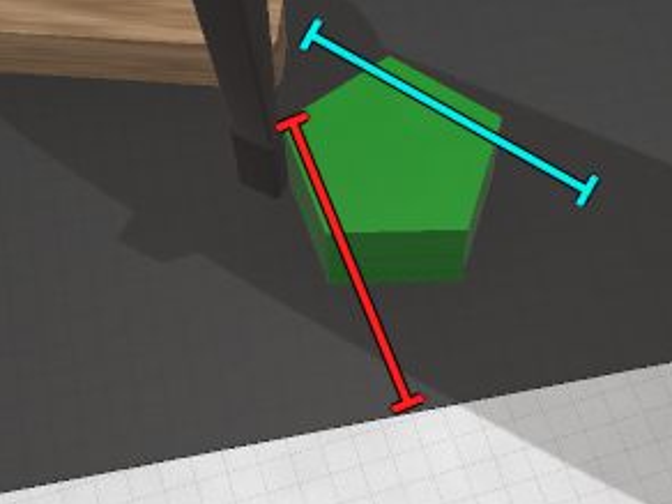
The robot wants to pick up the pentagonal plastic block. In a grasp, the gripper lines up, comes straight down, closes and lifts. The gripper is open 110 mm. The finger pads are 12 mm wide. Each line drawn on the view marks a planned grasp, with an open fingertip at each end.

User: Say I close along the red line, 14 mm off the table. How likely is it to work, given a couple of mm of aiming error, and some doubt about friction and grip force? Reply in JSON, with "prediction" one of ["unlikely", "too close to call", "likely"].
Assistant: {"prediction": "likely"}
